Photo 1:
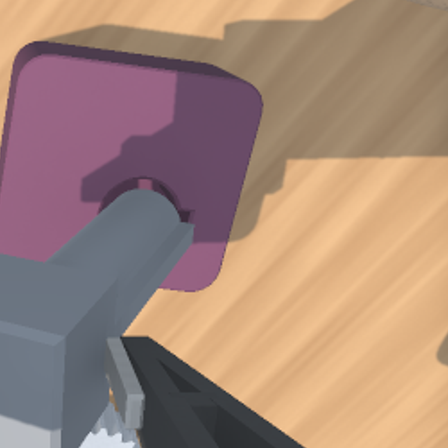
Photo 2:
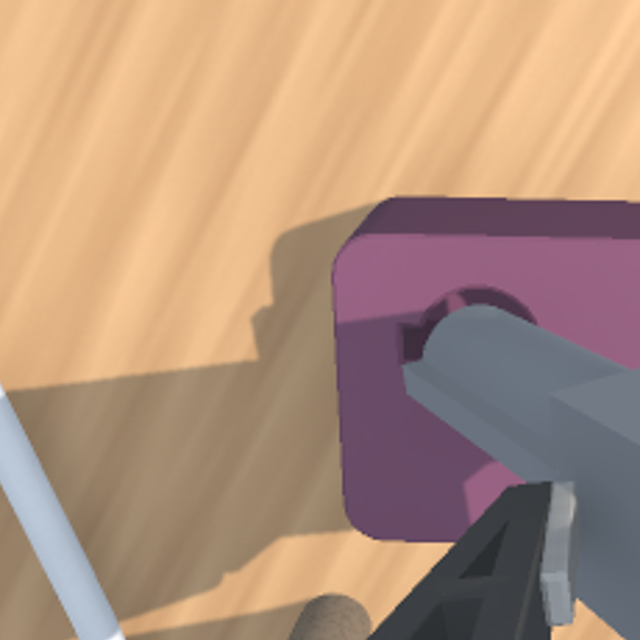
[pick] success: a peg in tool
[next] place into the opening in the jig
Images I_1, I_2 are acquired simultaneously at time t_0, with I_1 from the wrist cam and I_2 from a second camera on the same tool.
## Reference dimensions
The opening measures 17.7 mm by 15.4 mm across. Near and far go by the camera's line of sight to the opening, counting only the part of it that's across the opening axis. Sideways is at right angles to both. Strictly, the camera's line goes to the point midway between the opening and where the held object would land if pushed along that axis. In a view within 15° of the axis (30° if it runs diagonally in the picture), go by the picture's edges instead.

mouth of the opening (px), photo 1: (139,217)
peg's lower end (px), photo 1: (143,225)
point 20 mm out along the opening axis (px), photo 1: (160,253)
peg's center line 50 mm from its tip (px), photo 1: (36,337)
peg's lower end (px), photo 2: (476,360)
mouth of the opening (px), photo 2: (479,346)
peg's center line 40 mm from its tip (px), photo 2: (625,447)
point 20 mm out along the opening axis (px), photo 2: (461,403)
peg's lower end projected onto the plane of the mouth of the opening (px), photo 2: (480,347)
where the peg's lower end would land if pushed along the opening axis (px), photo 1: (138,216)

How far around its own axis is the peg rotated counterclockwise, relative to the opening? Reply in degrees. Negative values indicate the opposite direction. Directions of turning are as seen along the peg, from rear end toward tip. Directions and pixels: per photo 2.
7

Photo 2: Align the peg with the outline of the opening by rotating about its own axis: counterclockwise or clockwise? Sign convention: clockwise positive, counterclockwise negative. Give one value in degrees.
7

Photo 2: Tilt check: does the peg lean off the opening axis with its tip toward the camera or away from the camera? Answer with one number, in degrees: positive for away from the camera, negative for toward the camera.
14

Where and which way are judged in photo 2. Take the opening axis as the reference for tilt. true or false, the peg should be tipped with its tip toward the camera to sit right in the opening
true

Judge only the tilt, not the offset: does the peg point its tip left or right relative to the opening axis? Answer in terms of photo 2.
left

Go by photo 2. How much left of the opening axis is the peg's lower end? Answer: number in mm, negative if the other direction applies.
-0.2
